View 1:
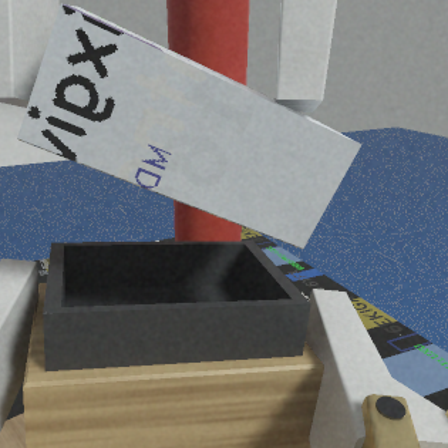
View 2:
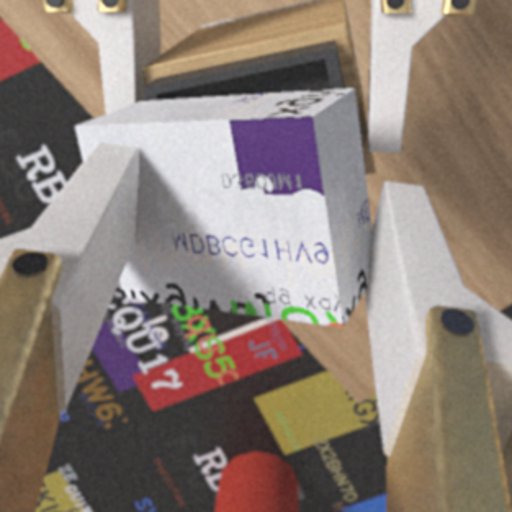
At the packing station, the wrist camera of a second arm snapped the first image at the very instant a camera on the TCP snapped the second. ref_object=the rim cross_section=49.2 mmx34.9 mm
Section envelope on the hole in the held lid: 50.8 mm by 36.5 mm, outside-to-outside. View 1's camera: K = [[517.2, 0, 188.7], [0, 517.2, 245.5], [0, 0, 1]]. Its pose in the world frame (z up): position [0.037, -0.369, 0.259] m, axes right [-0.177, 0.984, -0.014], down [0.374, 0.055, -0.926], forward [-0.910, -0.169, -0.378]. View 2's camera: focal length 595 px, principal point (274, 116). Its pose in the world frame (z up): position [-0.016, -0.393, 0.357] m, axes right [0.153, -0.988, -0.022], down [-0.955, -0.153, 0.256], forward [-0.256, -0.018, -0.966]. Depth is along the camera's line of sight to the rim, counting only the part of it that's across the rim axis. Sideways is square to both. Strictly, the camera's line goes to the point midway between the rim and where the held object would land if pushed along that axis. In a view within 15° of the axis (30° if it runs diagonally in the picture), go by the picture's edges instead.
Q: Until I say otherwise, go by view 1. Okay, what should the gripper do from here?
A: Swing the held lid's rear end 20 deg left, pivoting on its leading end. Twist it 3 deg counterclockwise, as seen from its rear end. Move the held lid 2 mm right and 4 mm closer to the camera. Then push it straight on.
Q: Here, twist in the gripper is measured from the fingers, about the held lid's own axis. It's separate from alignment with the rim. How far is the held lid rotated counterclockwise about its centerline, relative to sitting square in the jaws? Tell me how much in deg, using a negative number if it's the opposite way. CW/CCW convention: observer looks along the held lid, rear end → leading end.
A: +18
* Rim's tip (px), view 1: (168, 270)
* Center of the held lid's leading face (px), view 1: (162, 168)
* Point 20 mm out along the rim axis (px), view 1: (173, 176)
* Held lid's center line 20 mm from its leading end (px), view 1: (203, 74)
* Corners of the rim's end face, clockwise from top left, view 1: (51, 242), (253, 240), (311, 303), (43, 313)
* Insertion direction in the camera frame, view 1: [-0.07, 0.94, 0.35]
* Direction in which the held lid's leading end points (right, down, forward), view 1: [-0.41, 0.85, 0.33]
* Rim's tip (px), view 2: (253, 135)
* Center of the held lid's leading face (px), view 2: (252, 180)
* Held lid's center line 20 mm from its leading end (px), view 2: (202, 217)
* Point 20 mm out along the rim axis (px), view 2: (240, 164)
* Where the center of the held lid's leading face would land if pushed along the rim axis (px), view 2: (263, 148)
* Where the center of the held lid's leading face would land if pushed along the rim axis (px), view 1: (157, 263)
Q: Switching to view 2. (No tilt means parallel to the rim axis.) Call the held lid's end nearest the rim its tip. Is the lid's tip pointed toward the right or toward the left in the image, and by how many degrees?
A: Toward the right, 19°
